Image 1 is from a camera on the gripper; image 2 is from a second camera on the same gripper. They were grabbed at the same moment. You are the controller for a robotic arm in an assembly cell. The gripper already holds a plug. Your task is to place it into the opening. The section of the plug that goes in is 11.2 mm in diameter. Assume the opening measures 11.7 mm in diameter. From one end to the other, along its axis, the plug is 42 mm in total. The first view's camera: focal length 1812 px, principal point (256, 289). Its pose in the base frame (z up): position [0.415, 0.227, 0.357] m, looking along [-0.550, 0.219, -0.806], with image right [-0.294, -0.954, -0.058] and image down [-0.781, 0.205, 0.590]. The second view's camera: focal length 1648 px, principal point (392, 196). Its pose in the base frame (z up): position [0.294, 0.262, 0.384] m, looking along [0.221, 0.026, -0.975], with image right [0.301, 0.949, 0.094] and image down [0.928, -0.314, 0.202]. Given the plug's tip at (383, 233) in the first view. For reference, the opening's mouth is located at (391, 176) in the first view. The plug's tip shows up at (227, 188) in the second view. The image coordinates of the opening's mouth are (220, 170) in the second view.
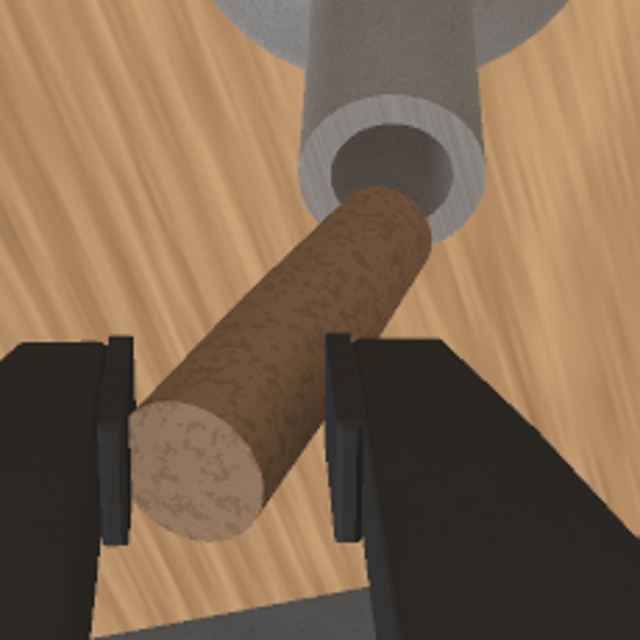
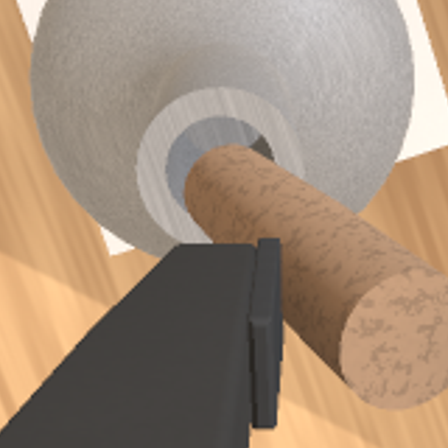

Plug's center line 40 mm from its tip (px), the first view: (197, 462)
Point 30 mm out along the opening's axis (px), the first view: (392, 373)
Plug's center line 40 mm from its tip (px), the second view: (400, 334)
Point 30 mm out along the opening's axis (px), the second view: (218, 233)
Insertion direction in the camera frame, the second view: [-0.09, -0.20, 0.97]
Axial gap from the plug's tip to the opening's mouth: 9.8 mm
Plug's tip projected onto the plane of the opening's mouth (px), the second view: (228, 170)
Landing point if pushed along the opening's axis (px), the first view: (383, 175)
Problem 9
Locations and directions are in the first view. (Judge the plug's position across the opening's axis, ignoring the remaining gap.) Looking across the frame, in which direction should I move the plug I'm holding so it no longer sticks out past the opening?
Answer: To the right.
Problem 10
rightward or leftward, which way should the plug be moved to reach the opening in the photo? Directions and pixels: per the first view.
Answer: rightward
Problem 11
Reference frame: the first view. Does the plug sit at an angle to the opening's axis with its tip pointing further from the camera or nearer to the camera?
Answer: Further
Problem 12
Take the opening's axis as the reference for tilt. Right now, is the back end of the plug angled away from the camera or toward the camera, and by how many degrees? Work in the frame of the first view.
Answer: Toward the camera, 8 degrees
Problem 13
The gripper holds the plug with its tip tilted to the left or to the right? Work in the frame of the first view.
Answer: The tip is tilted to the right.
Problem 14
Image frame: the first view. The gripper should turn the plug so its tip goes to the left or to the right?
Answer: So the tip goes to the left.
